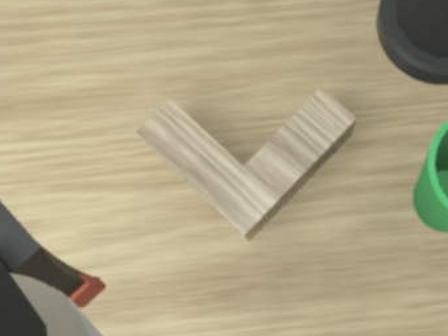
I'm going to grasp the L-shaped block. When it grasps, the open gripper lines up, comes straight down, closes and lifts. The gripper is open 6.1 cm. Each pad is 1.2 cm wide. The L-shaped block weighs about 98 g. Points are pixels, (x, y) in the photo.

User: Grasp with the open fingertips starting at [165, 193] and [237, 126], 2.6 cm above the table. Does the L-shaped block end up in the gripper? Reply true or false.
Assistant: true
